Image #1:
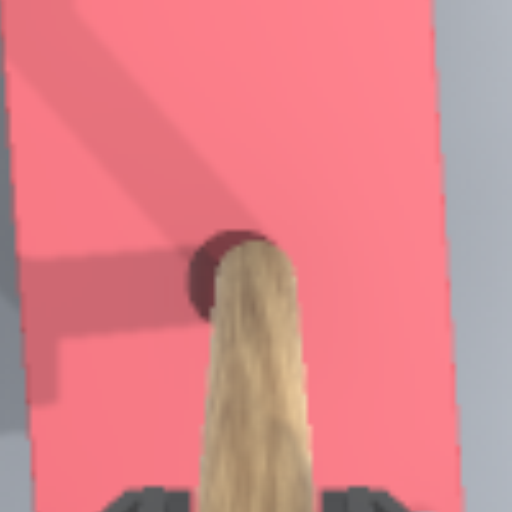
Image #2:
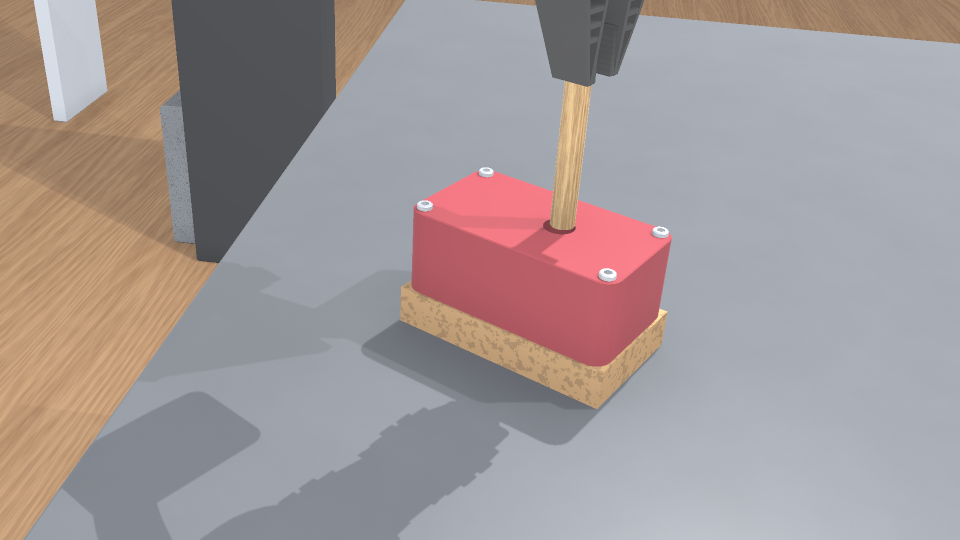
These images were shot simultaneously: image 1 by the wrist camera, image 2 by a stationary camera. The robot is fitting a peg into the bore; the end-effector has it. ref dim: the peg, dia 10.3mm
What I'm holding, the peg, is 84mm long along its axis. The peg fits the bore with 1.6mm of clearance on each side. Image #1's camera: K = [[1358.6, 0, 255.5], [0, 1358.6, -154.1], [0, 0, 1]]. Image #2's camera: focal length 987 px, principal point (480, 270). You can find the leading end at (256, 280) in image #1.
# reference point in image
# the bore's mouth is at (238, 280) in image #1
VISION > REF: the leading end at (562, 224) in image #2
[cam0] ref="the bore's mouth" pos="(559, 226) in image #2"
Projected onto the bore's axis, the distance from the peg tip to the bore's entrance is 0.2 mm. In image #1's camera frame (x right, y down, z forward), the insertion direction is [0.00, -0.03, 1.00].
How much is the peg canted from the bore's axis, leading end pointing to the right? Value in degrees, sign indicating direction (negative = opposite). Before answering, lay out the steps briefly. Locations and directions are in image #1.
Leading end at (256, 280)
50 mm back along its center line: (256, 467)
If it were straight, that would be at (256, 467)
The difference has a component of 0.1 px to the left
At about 10.82 px/mm, that's 0.1 / 10.82 = 0.0 mm
Its back end leans asin(0.0 / 50) = 0° that way
Answer: 0
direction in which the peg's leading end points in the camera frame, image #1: [0.00, -0.03, 1.00]
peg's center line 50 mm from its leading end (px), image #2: (575, 108)
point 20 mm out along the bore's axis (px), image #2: (564, 182)
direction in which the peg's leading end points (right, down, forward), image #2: [-0.06, 0.86, 0.50]
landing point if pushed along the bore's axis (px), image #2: (562, 224)
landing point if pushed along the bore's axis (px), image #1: (256, 280)
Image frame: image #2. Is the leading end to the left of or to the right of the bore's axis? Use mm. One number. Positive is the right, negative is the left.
1.1
